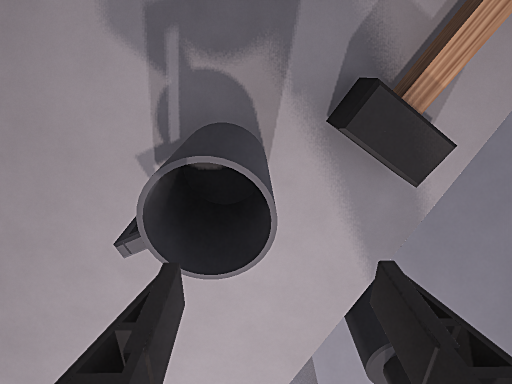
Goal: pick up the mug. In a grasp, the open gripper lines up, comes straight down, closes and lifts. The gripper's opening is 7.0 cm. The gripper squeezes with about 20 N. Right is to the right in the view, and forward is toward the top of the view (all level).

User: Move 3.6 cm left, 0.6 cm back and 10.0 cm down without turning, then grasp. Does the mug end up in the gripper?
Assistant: No

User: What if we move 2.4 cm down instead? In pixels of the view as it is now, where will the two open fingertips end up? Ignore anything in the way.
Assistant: [195, 246] and [351, 244]

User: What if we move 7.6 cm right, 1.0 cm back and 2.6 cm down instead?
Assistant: [358, 261] and [505, 259]

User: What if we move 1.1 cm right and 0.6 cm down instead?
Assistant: [214, 273] and [394, 271]
